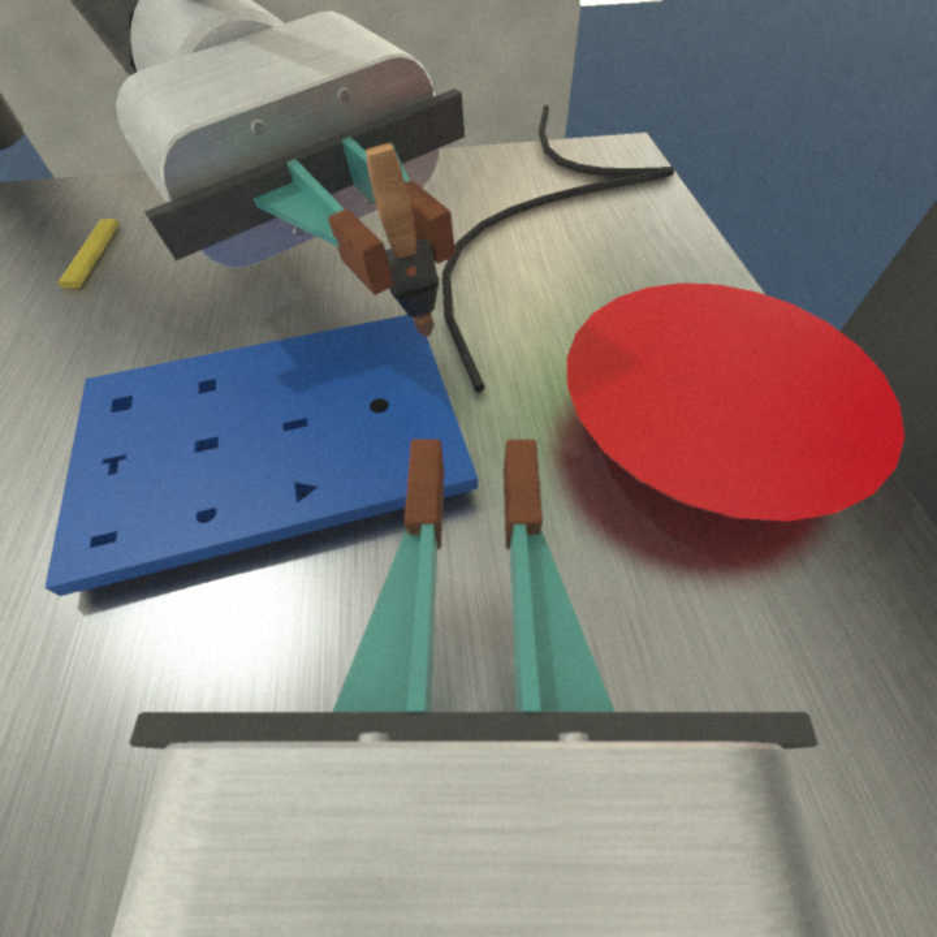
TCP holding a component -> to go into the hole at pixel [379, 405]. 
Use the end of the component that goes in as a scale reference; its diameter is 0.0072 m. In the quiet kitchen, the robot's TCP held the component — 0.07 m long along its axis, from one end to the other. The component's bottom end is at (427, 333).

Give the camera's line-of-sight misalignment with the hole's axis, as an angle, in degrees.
43°

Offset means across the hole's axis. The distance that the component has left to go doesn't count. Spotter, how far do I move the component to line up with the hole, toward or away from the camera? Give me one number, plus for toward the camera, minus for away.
+13 mm

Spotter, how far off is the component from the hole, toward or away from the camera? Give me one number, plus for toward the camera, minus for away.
-13 mm

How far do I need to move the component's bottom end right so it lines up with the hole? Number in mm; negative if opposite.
-24

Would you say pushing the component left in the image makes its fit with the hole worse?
No

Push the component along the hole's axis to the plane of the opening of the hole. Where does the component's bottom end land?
(431, 375)

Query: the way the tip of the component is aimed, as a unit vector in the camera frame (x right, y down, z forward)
[0.11, 0.51, 0.85]

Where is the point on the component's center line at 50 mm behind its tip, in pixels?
(396, 216)

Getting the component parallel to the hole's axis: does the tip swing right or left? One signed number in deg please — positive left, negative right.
6

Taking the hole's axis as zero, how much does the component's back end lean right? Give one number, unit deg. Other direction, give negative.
-6

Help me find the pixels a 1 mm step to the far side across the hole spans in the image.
1.8

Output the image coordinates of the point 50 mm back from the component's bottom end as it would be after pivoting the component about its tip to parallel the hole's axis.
(412, 209)

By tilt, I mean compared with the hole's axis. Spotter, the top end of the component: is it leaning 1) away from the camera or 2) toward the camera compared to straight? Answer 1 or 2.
2
